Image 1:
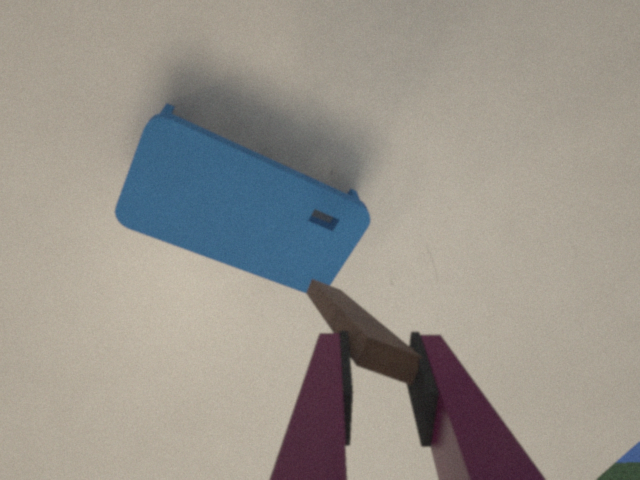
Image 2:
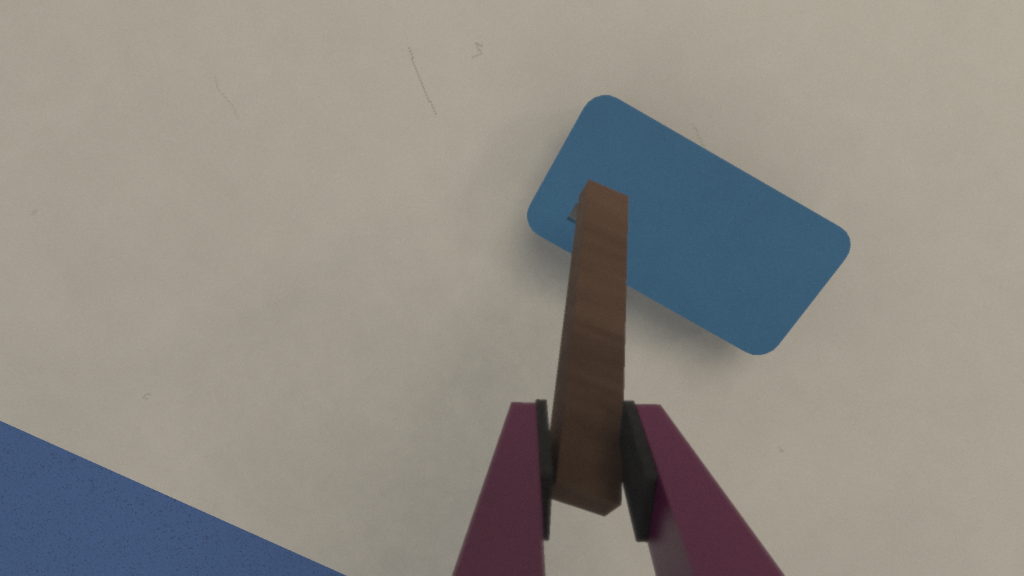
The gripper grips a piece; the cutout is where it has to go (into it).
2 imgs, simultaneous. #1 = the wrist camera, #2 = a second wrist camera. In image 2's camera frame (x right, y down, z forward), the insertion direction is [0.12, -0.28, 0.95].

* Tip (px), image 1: (323, 291)
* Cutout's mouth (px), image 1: (323, 220)
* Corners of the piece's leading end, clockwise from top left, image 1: (311, 278), (340, 289), (335, 304), (306, 293)
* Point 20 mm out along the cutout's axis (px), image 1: (330, 249)
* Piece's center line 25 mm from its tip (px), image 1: (337, 306)
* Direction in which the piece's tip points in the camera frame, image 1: [-0.14, -0.05, 0.99]
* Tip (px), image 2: (603, 195)
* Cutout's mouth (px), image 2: (587, 220)
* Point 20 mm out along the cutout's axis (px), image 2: (587, 233)
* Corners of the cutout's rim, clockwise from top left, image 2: (575, 202), (607, 220), (598, 237), (566, 219)
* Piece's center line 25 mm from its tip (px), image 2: (598, 268)
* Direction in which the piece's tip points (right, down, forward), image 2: [0.16, -0.70, 0.69]
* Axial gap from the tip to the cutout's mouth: 28.2 mm
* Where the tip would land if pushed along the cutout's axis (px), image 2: (600, 182)
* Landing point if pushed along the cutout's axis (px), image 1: (315, 245)

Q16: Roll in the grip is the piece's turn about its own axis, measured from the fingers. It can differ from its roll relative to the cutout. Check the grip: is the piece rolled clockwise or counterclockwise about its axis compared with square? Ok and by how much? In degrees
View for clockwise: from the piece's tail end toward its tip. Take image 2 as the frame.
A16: 21° clockwise

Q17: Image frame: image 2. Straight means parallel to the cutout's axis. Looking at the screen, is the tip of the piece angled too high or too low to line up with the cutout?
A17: Too high

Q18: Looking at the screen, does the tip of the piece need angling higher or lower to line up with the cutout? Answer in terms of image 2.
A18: Lower

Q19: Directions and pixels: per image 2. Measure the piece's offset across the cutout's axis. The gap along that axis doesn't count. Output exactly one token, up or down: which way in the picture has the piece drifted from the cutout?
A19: up

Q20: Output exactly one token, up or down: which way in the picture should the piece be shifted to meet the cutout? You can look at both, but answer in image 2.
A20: down

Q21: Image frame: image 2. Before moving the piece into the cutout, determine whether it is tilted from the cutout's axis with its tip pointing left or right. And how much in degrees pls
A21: 3° right

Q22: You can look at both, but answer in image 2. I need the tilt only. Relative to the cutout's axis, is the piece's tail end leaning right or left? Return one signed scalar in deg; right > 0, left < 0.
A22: -3

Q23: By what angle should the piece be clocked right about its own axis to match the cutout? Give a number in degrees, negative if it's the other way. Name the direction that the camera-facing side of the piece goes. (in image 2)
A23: 3

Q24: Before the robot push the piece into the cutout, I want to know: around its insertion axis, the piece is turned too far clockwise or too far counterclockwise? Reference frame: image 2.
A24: Too far counterclockwise

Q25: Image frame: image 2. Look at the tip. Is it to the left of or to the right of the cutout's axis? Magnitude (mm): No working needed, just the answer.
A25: 3.2 mm right

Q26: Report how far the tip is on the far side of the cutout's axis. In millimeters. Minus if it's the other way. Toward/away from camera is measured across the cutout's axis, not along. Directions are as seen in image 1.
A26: 10.0

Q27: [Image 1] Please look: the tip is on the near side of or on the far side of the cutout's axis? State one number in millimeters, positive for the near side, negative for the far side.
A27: -10.0
